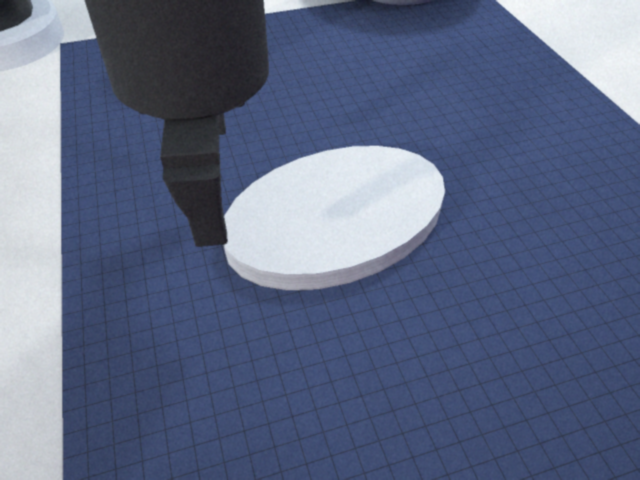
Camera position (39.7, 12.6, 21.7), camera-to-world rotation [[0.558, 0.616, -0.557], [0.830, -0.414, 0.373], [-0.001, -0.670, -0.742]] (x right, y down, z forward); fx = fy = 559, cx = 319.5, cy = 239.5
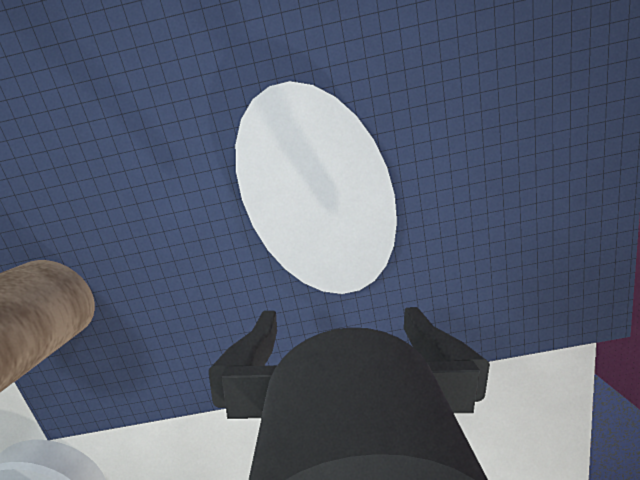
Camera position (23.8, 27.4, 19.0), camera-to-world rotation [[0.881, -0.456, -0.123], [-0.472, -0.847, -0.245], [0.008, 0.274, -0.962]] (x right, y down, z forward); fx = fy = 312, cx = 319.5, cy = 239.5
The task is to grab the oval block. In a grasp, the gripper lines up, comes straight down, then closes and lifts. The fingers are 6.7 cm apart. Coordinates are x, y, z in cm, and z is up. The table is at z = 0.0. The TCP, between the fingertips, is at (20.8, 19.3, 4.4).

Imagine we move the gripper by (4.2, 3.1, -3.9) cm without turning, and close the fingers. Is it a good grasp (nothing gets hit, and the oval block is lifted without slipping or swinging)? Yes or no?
No
